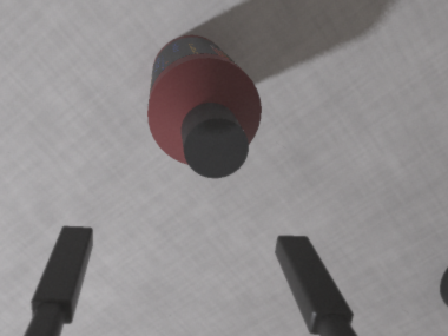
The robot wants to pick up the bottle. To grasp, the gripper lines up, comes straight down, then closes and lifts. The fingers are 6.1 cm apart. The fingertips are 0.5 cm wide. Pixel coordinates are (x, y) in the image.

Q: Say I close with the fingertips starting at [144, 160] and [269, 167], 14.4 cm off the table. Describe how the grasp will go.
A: It slips out as the fingers close.
